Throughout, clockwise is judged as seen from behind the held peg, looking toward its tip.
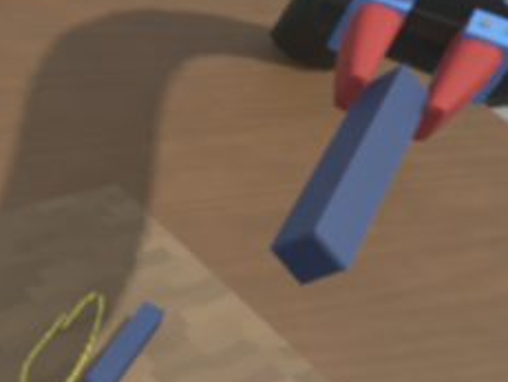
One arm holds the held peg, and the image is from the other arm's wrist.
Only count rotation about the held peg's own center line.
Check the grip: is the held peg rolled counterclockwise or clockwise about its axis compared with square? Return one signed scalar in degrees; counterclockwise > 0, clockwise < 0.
29
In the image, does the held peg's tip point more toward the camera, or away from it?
toward
